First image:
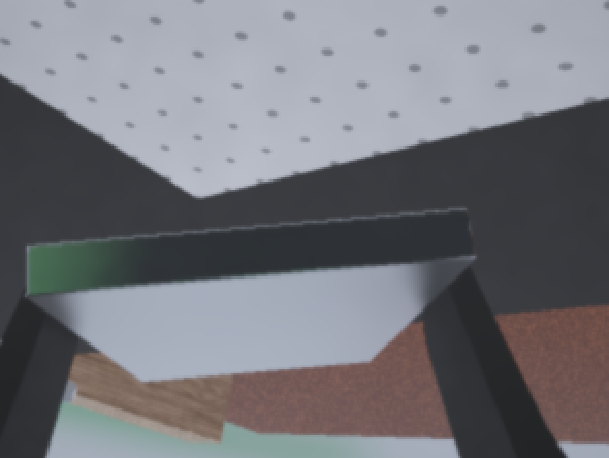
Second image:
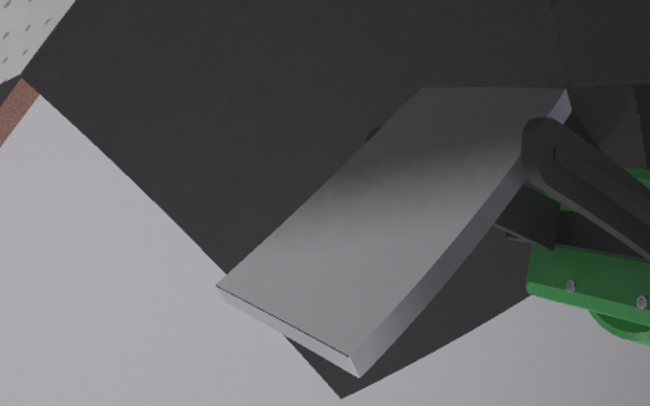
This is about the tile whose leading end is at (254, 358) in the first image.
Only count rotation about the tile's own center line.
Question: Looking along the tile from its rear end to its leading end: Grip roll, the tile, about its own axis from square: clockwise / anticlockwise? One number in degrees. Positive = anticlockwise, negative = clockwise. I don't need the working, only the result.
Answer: +5

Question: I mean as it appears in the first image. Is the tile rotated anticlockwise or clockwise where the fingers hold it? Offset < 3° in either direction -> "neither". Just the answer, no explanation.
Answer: Anticlockwise

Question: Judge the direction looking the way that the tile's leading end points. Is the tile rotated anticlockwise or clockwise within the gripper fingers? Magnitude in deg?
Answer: 5° anticlockwise

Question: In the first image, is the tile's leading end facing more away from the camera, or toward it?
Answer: Away
